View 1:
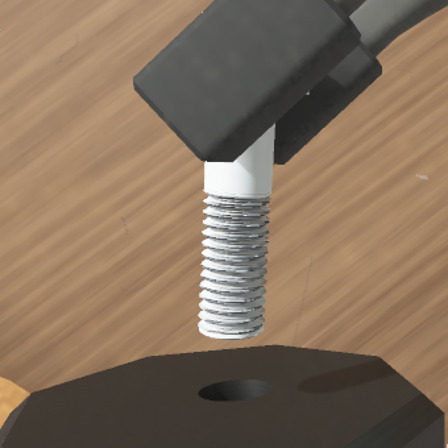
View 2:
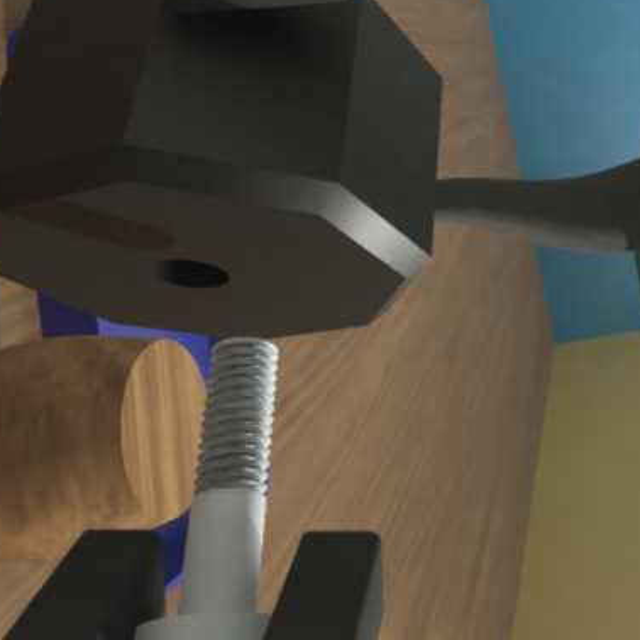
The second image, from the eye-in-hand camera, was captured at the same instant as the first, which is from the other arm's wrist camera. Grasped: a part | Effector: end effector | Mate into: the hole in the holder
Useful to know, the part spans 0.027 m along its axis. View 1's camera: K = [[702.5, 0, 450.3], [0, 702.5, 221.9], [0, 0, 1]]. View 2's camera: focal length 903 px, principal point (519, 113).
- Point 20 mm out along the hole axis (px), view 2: (143, 493)
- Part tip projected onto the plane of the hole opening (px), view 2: (259, 267)
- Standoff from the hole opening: 8.0 mm
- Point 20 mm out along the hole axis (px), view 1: (231, 198)
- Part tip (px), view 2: (245, 349)
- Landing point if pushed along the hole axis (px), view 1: (233, 413)
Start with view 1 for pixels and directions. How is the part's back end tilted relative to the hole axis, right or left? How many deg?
3.7 degrees right
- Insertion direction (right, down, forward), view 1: [0.00, 1.00, 0.07]
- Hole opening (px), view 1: (236, 389)
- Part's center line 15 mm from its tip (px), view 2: (226, 524)
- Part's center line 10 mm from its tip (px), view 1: (236, 225)
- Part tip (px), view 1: (231, 330)
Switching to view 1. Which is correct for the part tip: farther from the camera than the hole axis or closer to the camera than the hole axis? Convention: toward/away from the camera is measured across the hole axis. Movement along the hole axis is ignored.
Closer
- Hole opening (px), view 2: (190, 274)
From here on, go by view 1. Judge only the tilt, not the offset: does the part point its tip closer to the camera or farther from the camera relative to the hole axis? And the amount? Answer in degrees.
6.7 degrees farther
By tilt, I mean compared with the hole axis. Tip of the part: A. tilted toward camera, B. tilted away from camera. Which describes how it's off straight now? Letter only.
B
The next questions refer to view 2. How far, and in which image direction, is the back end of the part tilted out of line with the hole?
3.1° to the right
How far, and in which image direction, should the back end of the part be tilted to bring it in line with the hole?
3.1° to the left
